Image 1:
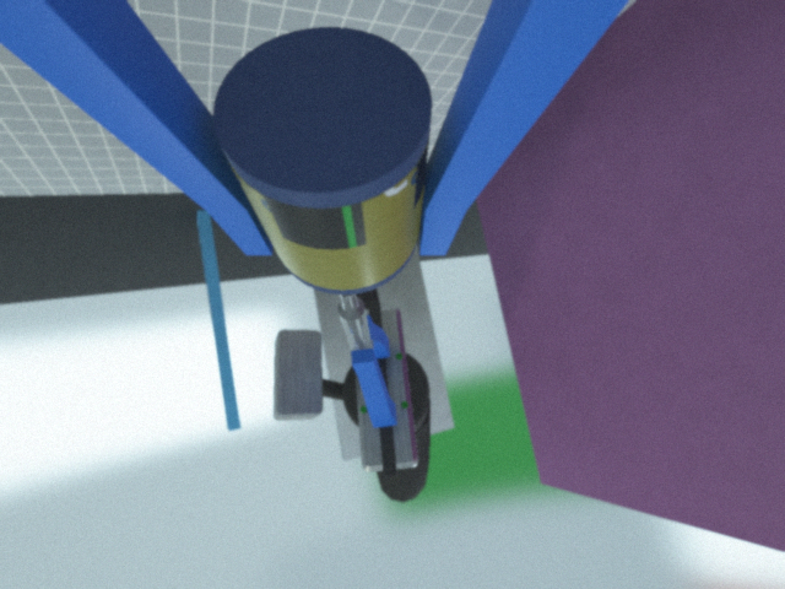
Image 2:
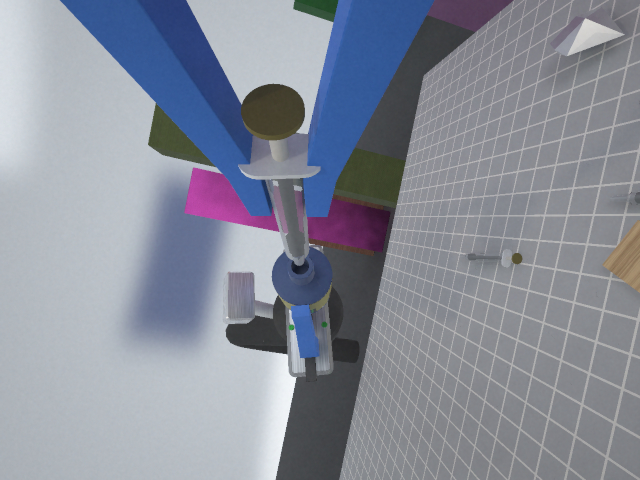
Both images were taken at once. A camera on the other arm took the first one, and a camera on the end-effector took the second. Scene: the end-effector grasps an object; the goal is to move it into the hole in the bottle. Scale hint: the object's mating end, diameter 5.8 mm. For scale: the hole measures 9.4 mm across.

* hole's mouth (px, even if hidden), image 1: [353, 262]
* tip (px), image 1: [346, 291]
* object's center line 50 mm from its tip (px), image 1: [357, 333]
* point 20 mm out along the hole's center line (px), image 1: [358, 289]
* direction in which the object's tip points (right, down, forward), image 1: [0.00, -0.36, -0.93]
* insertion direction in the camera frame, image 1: [0.00, -0.38, -0.93]
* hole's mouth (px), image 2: [300, 265]
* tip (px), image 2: [299, 260]
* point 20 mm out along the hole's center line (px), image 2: [297, 254]
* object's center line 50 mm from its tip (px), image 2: [291, 217]
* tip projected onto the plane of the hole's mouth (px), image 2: [302, 273]
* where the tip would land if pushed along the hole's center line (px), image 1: [338, 259]
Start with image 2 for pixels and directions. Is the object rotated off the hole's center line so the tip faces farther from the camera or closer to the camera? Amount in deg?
farther, 0.2°
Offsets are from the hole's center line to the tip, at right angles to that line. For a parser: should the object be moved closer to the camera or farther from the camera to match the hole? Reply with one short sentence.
It should be moved farther from the camera.
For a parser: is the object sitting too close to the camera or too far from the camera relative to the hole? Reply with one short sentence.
It is too close to the camera.
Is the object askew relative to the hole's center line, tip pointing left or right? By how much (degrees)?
left, 0.8°
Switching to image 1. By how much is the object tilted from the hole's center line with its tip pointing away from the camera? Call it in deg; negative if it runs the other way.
-0.9
